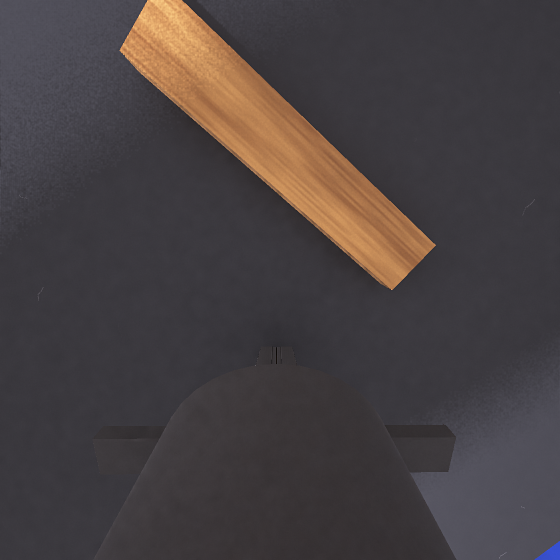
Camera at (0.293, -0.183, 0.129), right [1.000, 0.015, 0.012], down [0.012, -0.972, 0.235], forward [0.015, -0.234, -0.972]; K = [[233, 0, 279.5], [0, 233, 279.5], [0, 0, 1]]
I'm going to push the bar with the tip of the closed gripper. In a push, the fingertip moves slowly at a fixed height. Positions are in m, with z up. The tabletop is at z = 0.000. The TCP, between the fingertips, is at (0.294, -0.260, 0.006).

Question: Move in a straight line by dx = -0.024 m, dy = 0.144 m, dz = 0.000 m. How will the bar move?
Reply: It slides, and turns clockwise by about 20° (seen from above).
